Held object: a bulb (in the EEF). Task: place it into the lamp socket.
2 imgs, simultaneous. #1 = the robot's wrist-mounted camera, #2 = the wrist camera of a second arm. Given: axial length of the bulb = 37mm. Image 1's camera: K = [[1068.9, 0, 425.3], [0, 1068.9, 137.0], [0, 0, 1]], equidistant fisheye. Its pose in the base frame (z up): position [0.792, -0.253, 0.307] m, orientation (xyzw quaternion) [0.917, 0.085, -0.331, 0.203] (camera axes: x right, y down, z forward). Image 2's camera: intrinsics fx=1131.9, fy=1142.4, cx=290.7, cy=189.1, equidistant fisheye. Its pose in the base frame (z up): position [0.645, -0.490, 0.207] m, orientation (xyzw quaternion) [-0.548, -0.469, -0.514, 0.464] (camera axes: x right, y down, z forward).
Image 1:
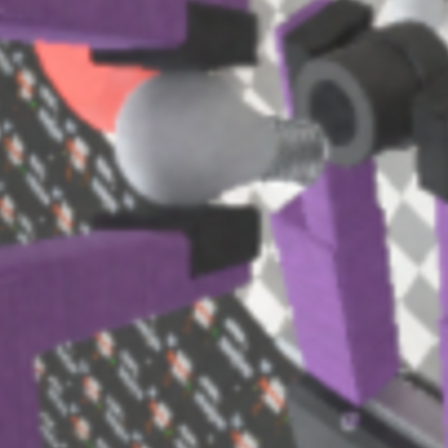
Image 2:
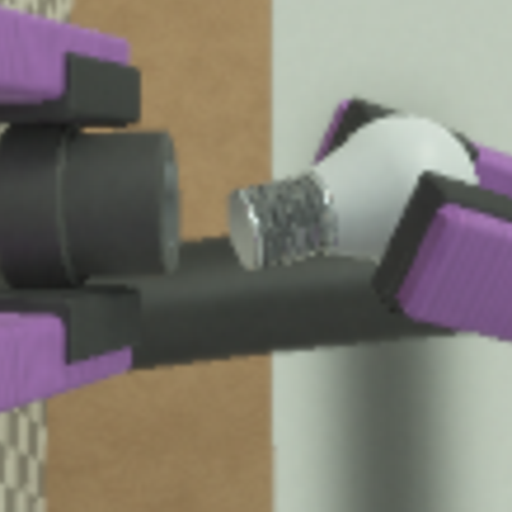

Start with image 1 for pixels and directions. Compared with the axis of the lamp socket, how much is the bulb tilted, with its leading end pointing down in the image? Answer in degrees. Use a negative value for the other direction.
24
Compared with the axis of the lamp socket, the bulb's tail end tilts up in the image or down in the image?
Up
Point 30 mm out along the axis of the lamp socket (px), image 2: [381, 194]
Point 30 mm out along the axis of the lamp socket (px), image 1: [201, 168]
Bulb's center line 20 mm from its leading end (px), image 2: [368, 199]
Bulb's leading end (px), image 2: [240, 230]
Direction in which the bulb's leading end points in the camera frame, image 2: [-0.91, 0.21, -0.35]
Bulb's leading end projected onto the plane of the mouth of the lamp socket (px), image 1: [347, 136]
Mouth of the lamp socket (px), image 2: [170, 202]
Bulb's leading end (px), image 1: [306, 155]
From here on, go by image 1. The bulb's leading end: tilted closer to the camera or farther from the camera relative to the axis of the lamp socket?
Farther
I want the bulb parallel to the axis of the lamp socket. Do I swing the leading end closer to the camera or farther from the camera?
Closer
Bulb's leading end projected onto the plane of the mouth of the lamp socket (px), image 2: [168, 233]
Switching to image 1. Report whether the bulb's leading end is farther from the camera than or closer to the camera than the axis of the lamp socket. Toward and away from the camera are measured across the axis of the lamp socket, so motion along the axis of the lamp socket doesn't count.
Closer
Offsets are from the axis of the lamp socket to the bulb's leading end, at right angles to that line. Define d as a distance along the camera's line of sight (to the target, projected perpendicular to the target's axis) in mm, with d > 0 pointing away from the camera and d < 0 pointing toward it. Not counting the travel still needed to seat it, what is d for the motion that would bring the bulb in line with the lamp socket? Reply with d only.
1.4
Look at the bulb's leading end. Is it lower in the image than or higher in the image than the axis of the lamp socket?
Lower
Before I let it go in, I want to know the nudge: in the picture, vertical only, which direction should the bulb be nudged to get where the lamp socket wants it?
Up
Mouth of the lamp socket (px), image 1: [331, 113]
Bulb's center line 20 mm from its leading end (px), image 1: [213, 141]
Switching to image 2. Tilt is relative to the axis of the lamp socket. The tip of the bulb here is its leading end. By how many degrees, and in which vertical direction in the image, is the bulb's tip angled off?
11° down
